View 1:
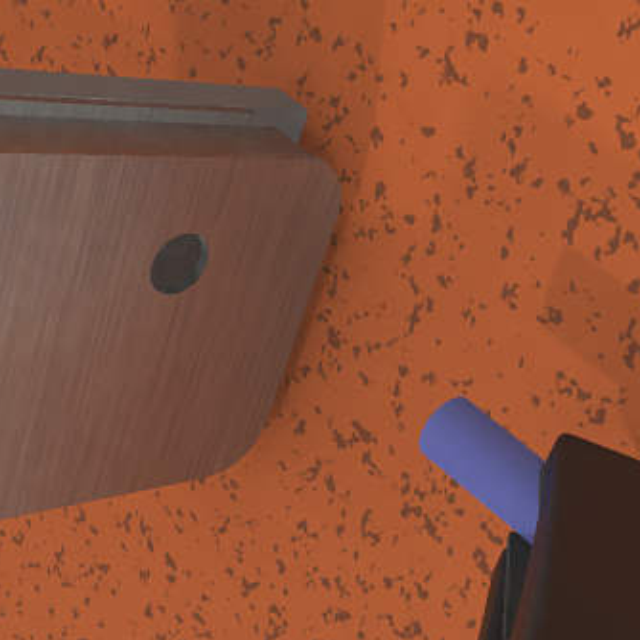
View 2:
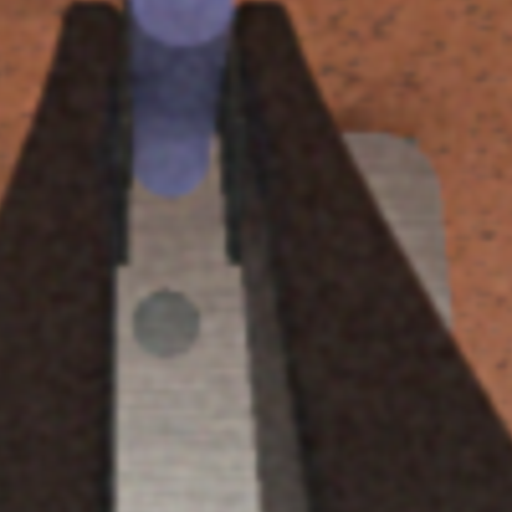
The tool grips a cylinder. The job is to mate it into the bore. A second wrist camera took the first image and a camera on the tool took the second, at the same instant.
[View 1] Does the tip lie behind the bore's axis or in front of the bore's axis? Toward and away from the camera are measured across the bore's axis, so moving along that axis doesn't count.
Behind
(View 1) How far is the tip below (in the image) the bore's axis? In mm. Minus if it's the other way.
-6.0
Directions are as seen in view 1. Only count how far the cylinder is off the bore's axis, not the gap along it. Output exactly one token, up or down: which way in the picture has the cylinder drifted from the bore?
up
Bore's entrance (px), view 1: (179, 264)
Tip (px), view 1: (445, 426)
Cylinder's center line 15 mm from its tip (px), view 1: (525, 491)
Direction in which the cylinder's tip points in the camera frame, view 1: [-0.71, -0.58, 0.40]
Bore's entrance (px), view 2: (166, 324)
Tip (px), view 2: (170, 158)
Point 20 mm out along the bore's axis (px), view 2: (169, 293)
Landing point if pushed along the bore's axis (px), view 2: (163, 246)
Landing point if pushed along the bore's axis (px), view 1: (242, 260)
